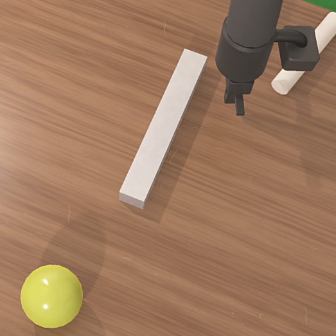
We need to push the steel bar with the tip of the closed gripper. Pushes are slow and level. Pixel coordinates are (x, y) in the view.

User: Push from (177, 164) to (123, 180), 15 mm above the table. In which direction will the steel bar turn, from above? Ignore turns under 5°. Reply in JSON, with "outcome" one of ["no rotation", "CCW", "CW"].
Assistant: {"outcome": "CW"}
